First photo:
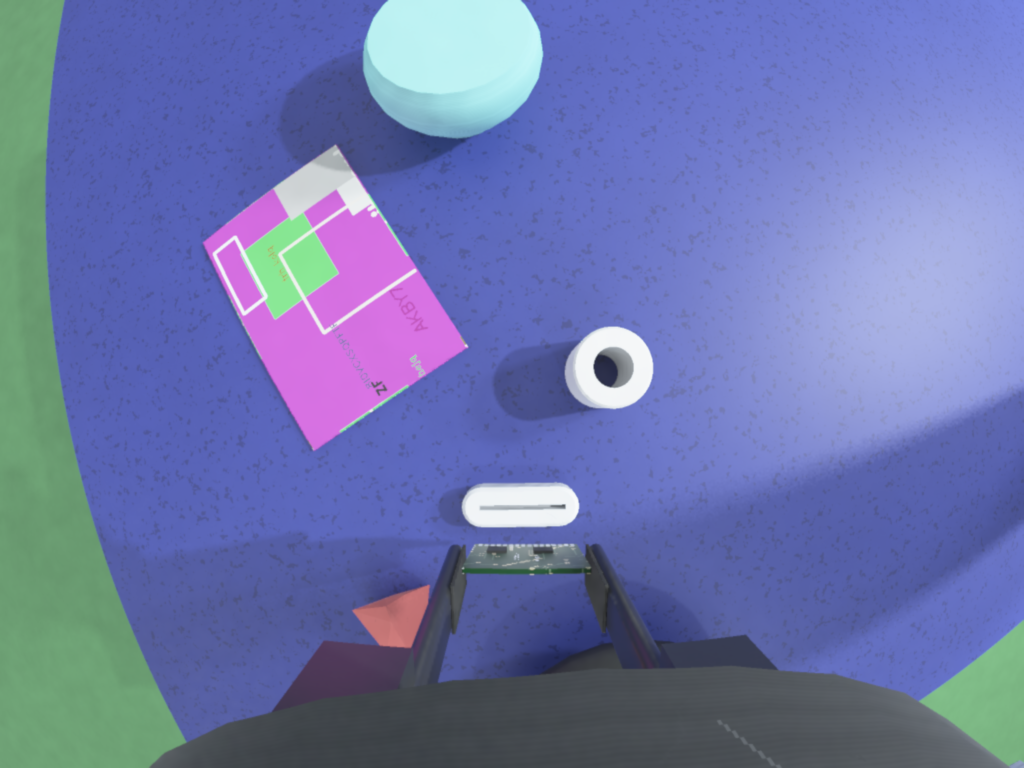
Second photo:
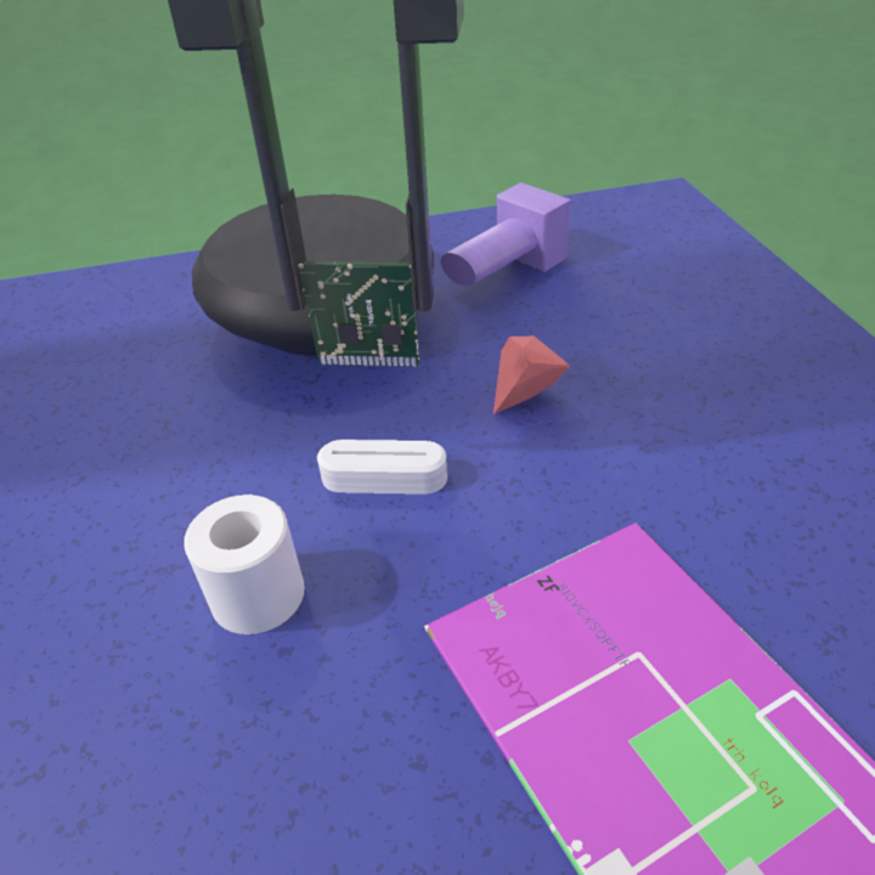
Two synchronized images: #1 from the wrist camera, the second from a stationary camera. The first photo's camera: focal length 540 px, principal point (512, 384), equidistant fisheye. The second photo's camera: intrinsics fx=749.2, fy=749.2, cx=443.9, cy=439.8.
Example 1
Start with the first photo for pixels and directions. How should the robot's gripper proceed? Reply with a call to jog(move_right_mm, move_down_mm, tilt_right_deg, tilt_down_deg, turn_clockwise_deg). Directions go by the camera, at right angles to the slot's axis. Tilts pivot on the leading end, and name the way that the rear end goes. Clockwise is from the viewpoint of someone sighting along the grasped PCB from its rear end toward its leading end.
jog(-0.6, -6.9, 1, 5, -1)
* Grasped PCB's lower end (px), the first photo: (525, 546)
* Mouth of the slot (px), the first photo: (522, 507)
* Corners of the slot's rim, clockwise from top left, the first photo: (478, 505), (566, 504), (566, 509), (479, 510)
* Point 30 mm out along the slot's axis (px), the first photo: (523, 523)
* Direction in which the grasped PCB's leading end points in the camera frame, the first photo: [0.02, 0.13, 0.99]
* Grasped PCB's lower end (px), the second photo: (369, 364)
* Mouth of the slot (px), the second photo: (378, 453)
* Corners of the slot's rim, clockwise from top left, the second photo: (332, 450), (426, 451), (426, 455), (330, 454)
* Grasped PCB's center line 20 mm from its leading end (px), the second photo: (362, 316)
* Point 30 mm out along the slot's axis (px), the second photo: (369, 386)
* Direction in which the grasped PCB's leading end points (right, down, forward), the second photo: [0.04, 0.67, 0.74]
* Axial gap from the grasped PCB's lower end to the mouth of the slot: 33.9 mm
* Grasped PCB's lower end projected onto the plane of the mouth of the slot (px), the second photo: (379, 440)
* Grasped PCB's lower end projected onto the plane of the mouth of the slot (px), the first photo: (524, 524)
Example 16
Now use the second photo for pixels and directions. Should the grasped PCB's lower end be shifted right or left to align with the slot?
Left
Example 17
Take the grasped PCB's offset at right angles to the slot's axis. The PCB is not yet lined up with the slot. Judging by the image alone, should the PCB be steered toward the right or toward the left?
Toward the left
